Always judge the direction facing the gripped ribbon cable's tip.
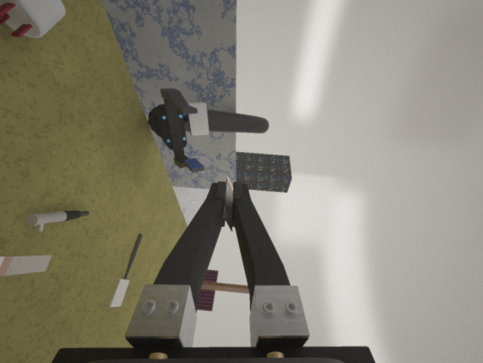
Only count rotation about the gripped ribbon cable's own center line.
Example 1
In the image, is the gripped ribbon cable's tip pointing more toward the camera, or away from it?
away

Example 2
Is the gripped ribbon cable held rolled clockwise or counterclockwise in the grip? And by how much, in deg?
21° clockwise
